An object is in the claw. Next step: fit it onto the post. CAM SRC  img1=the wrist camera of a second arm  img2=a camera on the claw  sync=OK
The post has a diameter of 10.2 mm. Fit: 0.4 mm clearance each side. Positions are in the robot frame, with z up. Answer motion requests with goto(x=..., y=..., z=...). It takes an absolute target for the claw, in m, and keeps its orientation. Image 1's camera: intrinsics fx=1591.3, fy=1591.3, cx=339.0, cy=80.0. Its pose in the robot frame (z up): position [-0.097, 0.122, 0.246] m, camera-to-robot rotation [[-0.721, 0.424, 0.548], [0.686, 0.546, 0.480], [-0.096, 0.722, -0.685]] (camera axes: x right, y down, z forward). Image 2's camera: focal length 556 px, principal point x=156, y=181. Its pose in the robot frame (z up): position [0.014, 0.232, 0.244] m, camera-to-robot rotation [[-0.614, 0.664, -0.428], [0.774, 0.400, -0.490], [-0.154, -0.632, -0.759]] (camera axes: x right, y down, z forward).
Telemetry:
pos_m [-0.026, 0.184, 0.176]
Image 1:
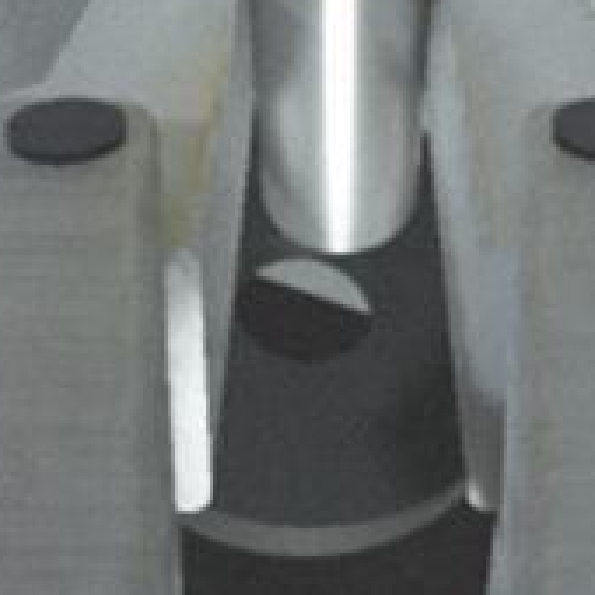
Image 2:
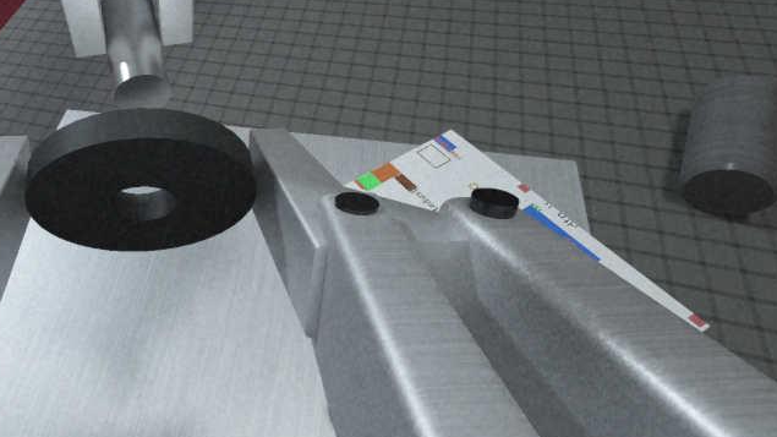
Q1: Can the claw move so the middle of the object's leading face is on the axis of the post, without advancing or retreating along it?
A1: goto(x=-0.028, y=0.186, z=0.177)
